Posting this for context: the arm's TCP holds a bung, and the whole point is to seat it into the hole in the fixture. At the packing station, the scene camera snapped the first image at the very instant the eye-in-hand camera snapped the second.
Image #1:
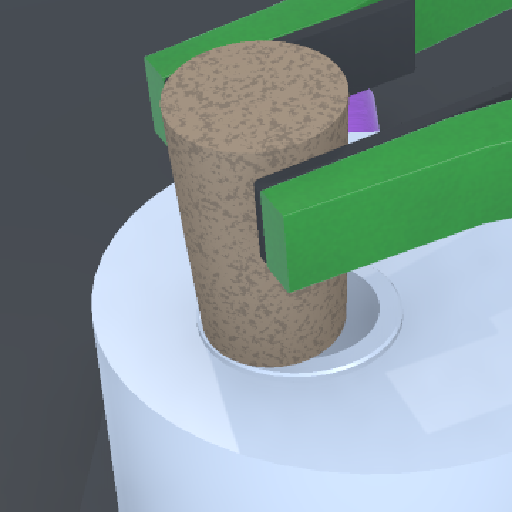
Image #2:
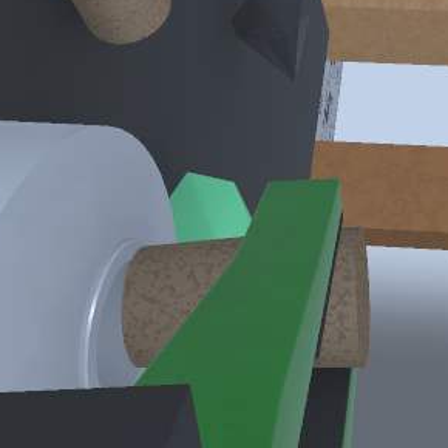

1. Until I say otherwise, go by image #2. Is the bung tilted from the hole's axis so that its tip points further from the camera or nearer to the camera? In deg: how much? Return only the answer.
0 degrees

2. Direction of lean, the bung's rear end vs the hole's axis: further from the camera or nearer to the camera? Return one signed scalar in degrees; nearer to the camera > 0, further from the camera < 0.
0

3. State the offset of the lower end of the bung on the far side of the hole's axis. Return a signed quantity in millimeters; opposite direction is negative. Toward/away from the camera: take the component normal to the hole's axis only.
+3

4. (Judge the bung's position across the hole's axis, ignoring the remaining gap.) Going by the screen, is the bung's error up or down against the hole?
The error is up on the screen.

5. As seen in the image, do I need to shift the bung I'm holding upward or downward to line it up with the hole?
downward

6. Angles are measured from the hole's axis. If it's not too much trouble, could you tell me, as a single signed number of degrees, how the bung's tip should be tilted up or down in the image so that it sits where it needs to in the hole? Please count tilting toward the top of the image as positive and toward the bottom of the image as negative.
+6°

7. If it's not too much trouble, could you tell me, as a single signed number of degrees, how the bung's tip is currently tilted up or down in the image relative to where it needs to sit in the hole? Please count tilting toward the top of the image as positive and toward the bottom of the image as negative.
-6°
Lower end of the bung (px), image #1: (274, 315)
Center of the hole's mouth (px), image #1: (299, 308)
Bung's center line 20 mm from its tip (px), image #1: (264, 210)
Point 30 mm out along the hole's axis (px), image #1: (292, 133)
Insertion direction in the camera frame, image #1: [0.04, 0.79, 0.61]
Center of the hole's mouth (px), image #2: (126, 327)
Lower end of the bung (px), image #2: (144, 305)
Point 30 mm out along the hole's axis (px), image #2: (297, 338)
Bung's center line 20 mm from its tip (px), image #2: (255, 300)
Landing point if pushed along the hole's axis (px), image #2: (136, 305)
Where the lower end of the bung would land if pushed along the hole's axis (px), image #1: (274, 322)

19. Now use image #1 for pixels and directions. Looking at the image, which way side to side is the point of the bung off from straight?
Right
